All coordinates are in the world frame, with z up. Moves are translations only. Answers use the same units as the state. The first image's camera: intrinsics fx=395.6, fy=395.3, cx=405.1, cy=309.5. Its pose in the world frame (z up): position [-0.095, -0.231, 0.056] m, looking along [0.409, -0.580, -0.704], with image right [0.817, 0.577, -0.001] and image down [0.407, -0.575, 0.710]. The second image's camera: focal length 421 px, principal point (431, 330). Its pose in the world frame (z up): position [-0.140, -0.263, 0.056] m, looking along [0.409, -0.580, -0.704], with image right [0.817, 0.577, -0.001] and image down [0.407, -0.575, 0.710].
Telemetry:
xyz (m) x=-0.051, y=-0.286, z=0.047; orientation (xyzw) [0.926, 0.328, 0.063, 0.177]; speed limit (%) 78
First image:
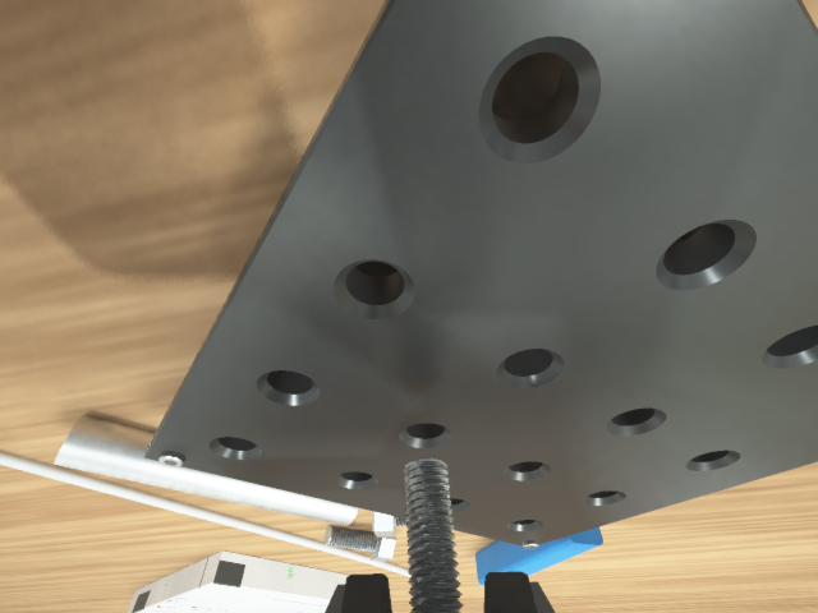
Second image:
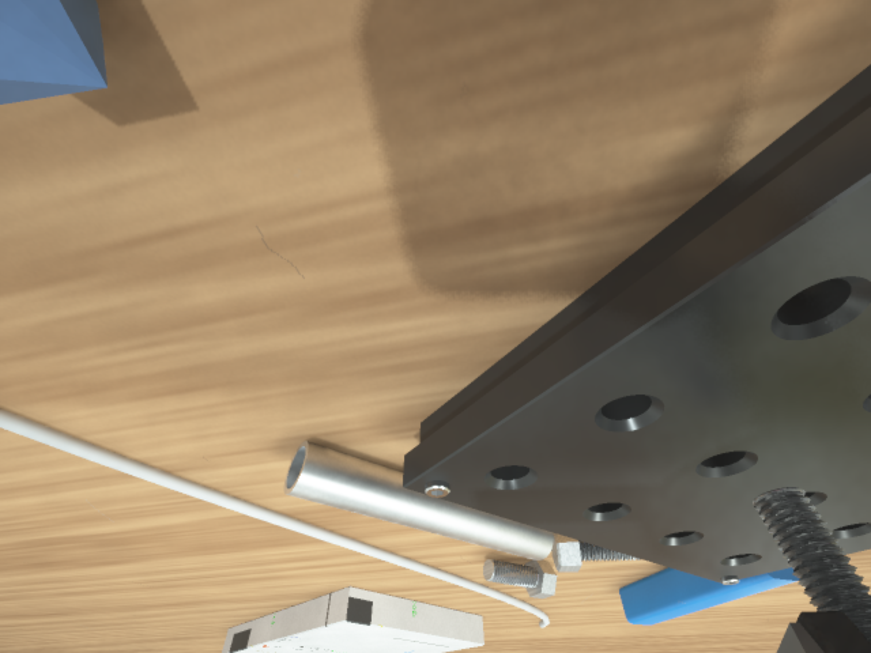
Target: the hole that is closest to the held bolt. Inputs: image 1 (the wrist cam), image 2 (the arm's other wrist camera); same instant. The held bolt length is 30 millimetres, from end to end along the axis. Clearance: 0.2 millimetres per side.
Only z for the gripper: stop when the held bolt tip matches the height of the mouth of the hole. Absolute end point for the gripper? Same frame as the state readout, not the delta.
x=-0.051, y=-0.286, z=0.037
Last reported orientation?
[0.926, 0.328, 0.063, 0.177]
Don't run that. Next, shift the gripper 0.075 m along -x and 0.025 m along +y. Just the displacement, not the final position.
x=-0.075, y=0.025, z=0.000
